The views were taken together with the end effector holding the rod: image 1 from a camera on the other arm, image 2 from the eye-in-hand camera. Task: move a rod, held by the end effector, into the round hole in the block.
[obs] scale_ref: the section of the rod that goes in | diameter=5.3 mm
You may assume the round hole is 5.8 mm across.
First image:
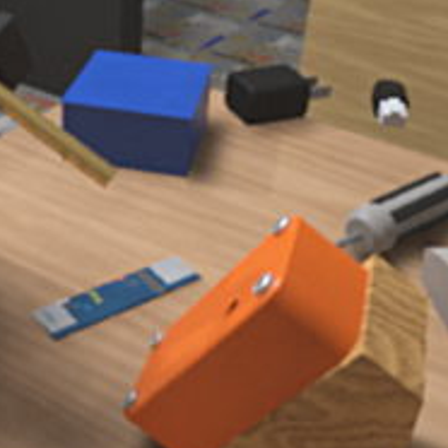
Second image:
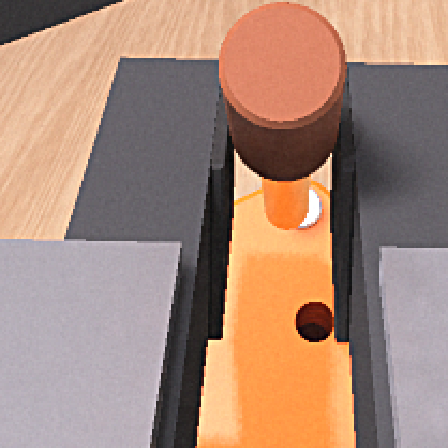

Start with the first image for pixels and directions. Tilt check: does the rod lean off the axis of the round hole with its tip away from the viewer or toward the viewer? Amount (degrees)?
Toward, 4 degrees
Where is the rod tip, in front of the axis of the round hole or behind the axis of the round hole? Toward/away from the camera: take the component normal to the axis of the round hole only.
In front
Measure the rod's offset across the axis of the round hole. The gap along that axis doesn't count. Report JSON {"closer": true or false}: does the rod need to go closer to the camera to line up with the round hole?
{"closer": false}
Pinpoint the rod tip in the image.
(111, 179)
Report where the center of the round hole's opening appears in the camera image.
(231, 308)
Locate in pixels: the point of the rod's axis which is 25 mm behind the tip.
(27, 117)
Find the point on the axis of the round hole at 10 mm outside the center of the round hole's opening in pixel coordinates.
(200, 284)
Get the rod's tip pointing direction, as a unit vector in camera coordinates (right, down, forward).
[0.80, 0.59, 0.06]
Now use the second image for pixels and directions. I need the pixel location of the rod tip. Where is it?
(286, 207)
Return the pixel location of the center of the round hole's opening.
(314, 321)
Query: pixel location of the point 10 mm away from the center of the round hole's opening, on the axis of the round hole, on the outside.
(316, 311)
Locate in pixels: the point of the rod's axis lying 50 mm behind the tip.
(284, 122)
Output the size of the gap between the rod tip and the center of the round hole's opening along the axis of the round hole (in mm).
44 mm
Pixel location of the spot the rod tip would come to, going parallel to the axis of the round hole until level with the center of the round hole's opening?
(284, 272)
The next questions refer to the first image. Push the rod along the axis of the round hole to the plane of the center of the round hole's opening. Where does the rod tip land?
(252, 288)
